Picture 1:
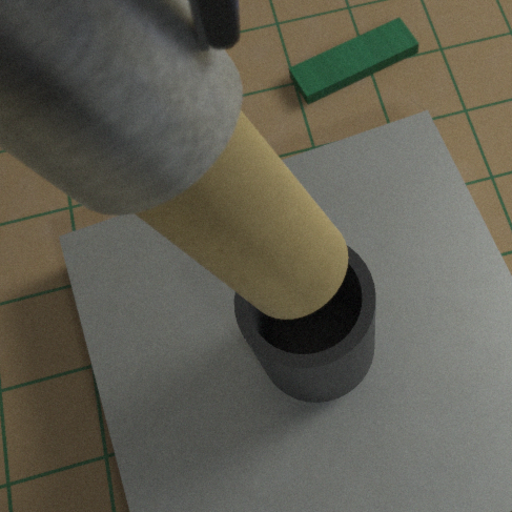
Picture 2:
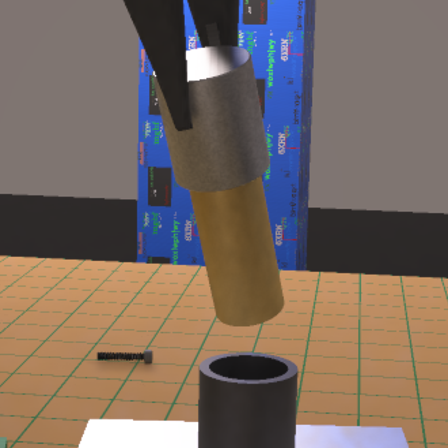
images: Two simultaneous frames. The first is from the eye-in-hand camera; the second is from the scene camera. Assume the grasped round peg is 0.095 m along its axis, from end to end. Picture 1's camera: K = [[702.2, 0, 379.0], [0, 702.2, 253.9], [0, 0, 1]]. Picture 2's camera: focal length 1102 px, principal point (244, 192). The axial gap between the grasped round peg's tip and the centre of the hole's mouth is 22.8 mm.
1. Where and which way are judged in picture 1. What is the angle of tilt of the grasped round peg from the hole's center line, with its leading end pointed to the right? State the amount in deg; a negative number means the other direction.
17
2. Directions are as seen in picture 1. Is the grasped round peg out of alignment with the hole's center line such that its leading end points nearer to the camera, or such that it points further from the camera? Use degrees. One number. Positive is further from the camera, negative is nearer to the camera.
-10
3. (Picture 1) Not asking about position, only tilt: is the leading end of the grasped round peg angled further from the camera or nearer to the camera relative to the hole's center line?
Nearer
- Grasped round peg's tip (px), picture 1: (295, 266)
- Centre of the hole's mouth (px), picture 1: (305, 298)
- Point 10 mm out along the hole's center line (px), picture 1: (301, 285)
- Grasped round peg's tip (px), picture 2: (250, 307)
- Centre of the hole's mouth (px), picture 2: (248, 367)
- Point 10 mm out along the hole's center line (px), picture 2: (249, 341)
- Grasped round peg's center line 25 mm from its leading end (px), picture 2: (238, 247)
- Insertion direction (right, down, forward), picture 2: [-0.03, 0.99, 0.16]
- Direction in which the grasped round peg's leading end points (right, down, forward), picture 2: [0.17, 0.89, 0.42]
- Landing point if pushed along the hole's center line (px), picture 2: (248, 367)
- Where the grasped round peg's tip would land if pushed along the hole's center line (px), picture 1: (304, 298)
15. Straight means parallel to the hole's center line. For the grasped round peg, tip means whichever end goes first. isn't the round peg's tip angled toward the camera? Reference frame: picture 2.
no
